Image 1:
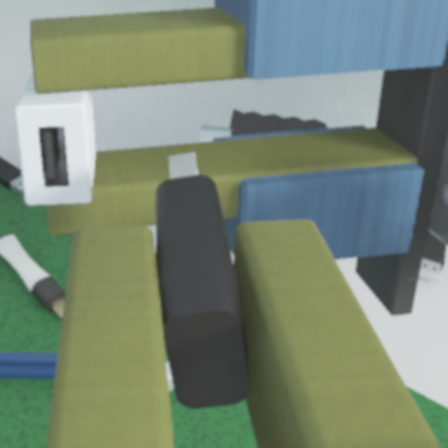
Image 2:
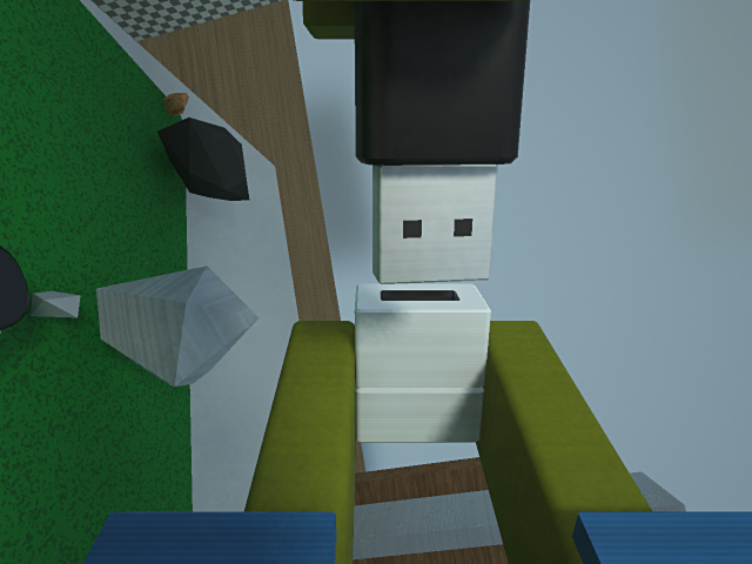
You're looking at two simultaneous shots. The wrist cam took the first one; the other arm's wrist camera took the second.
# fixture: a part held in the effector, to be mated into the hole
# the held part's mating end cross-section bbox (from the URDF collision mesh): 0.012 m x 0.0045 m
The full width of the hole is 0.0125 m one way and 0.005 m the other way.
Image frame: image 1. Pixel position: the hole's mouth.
(54, 157)

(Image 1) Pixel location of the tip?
(186, 184)

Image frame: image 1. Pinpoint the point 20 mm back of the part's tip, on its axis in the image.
(193, 245)

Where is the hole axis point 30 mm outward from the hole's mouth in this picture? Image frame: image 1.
(35, 239)

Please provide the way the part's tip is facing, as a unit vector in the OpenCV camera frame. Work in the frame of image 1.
[0.04, -0.44, 0.90]

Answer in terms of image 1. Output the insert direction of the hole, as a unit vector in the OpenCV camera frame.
[-0.01, -0.43, 0.90]

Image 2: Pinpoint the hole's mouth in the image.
(419, 295)

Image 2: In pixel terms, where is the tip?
(430, 277)

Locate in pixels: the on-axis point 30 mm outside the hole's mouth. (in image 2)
(426, 95)

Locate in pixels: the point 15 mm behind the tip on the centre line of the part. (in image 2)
(435, 131)

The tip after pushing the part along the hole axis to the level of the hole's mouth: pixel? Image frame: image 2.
(426, 365)

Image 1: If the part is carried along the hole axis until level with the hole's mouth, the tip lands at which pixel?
(181, 159)

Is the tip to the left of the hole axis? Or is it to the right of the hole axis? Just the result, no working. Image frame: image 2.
right

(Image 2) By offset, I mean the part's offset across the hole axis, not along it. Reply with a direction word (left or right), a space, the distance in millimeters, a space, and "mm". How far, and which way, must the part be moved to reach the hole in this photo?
left 1.3 mm

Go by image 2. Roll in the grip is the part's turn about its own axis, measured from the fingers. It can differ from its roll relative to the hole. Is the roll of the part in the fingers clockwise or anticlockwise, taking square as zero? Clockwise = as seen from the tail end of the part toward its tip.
anticlockwise

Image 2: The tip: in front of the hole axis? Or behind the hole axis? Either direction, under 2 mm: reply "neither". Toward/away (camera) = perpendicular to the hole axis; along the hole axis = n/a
in front

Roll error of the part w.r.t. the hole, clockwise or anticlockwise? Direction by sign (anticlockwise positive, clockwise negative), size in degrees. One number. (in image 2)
8

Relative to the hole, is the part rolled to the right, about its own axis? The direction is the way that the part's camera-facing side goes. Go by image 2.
yes

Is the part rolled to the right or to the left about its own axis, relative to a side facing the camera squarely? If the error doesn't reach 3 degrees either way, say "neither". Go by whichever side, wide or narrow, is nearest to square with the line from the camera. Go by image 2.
right

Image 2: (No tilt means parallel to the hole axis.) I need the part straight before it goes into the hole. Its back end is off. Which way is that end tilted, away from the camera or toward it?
Away from the camera.

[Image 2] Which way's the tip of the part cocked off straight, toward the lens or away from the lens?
Toward

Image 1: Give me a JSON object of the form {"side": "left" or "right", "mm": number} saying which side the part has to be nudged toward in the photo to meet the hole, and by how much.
{"side": "left", "mm": 24.0}

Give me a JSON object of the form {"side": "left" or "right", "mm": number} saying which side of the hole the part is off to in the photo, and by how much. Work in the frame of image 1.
{"side": "right", "mm": 24.0}

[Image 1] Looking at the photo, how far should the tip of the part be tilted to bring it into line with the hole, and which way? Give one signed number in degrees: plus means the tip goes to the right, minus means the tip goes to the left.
-3°

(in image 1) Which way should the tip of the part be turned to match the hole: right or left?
Left
